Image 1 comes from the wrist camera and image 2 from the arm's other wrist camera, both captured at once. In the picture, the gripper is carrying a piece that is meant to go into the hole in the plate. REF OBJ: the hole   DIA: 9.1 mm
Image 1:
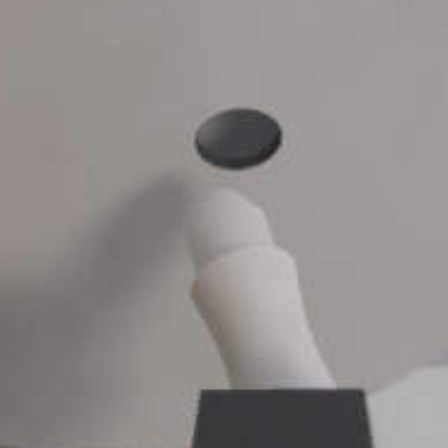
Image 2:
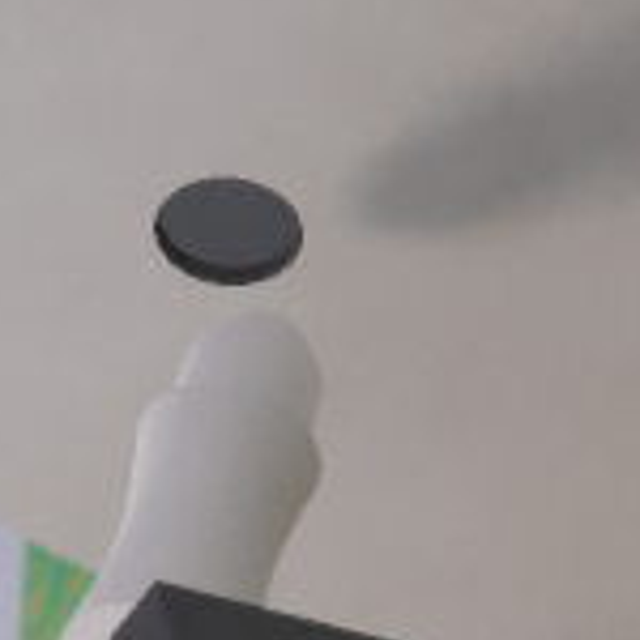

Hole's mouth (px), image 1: (238, 140)
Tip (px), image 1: (216, 204)
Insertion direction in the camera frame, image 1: [-0.11, -0.87, 0.49]
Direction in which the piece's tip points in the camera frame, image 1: [-0.29, -0.85, 0.44]
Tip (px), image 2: (266, 343)
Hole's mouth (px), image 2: (228, 232)
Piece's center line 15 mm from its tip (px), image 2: (211, 505)
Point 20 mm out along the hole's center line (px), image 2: (203, 469)
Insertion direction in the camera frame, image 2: [0.09, -0.83, 0.55]
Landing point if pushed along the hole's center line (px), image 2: (275, 246)
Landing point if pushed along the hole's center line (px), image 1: (210, 145)

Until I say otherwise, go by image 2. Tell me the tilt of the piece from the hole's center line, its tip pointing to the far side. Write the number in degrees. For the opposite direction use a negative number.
6

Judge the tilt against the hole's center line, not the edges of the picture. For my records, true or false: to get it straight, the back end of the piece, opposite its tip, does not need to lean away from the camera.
False

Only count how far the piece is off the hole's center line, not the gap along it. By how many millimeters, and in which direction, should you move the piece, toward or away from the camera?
0.8 mm toward the camera

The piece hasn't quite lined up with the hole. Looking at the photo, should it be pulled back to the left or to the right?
It should be pulled back to the left.

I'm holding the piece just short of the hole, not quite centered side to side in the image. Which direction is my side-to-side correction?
Leftward.

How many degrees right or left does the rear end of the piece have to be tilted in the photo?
9° right.

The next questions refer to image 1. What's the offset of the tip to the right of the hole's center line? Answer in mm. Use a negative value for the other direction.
-3.2

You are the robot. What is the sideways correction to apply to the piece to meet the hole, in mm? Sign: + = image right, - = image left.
+3.2 mm
